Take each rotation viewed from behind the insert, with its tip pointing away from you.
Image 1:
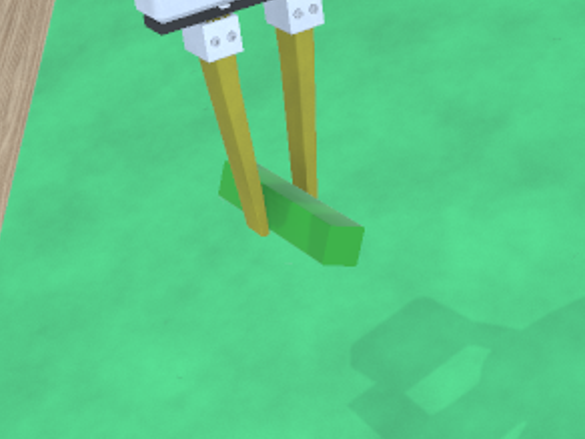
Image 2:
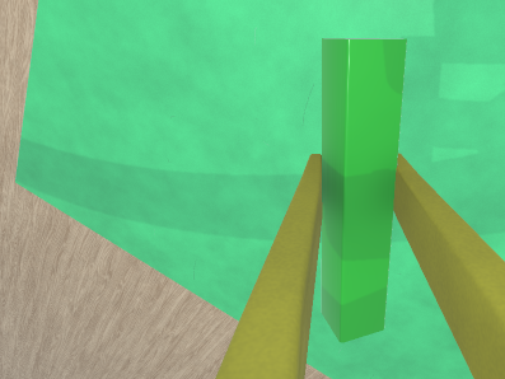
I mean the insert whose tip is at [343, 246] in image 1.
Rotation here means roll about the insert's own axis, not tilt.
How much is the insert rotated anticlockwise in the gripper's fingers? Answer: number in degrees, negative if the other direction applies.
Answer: 23
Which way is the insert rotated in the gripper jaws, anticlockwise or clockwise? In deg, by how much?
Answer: 23° anticlockwise
